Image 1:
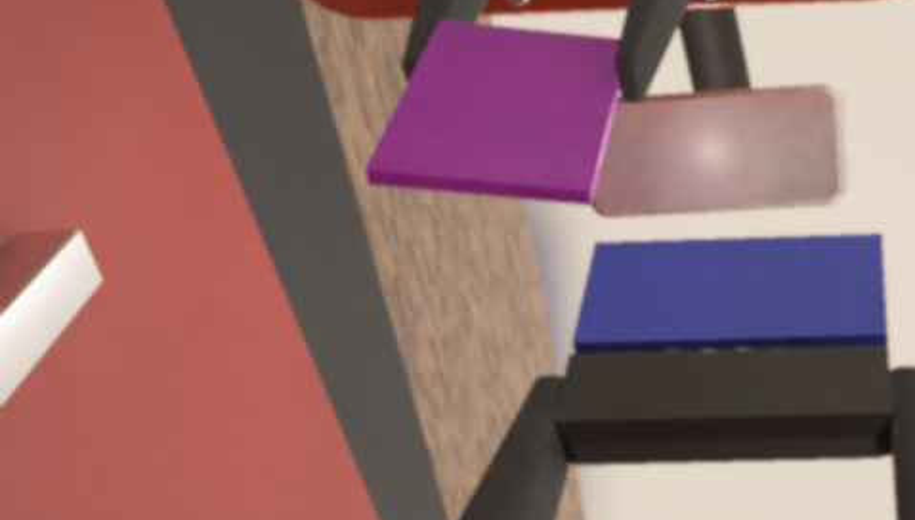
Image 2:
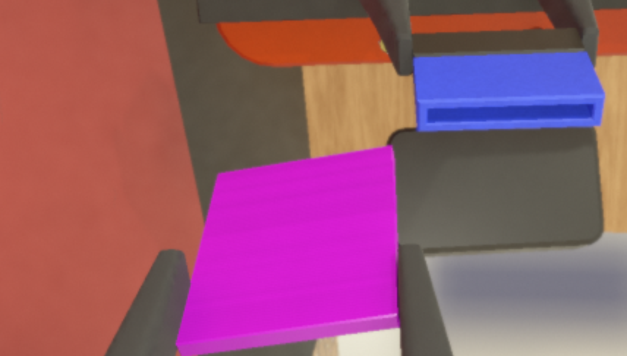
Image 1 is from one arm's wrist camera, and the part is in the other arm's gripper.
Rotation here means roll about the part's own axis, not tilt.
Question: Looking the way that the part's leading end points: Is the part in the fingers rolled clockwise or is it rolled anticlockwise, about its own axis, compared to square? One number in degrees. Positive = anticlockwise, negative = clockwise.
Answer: 9
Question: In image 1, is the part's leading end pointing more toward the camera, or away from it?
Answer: toward
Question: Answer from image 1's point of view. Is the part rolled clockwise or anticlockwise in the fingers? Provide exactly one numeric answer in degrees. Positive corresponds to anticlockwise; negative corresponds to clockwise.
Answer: -9
